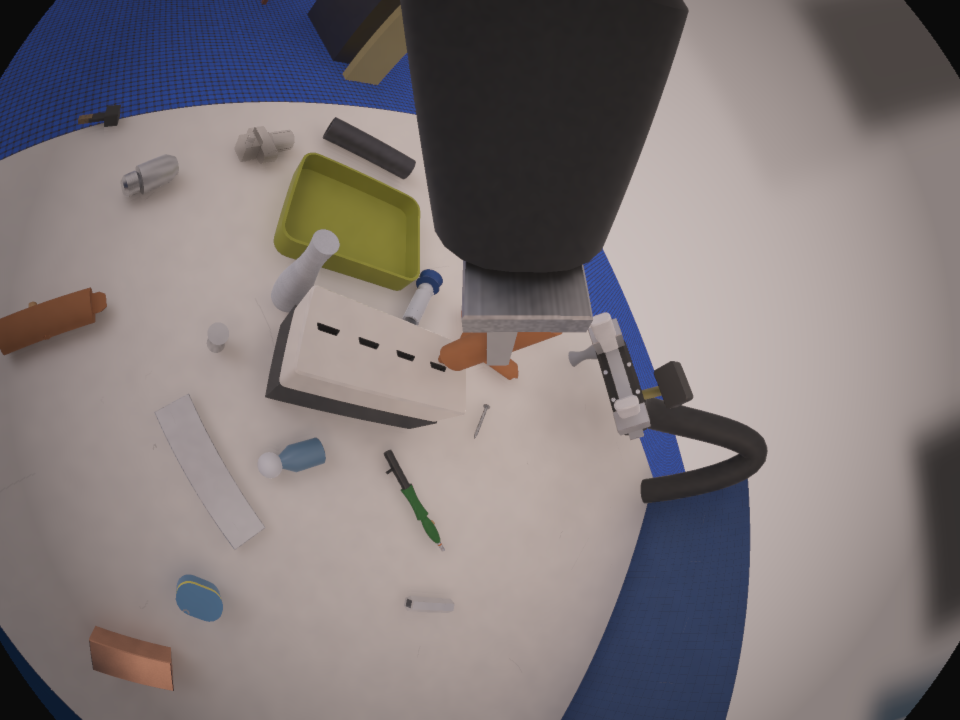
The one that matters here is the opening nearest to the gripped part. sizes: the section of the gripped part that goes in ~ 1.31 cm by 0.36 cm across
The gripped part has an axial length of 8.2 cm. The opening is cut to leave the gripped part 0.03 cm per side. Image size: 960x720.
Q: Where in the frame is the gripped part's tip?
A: (442,362)

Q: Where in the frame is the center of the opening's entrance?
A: (438,367)

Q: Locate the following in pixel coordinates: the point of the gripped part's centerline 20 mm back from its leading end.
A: (464,353)

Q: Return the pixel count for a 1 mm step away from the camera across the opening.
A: 1.2

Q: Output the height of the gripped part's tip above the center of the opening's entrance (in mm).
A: 2.0

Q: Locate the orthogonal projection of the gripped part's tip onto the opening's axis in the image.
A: (440,366)

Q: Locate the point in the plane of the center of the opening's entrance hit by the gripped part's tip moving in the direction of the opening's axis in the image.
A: (440,362)

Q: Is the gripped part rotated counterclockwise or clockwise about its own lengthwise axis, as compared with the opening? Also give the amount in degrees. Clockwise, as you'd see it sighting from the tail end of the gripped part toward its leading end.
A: 0°

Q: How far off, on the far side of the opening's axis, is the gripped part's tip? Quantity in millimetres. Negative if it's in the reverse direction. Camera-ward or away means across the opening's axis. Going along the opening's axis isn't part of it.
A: 3.6

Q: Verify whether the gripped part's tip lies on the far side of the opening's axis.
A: Yes

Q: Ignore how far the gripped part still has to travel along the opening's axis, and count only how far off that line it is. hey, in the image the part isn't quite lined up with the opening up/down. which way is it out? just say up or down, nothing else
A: up

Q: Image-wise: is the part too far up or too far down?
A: Too far up
